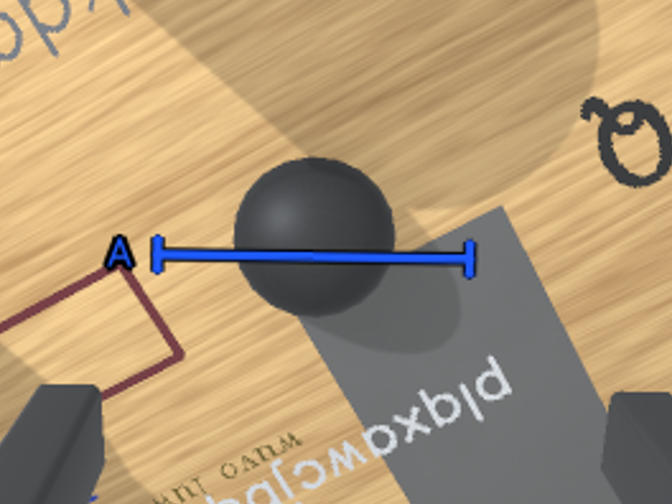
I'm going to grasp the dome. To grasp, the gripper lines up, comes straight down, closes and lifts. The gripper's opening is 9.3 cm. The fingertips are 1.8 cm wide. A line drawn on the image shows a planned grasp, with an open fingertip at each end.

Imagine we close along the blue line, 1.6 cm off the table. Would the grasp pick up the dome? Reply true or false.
false
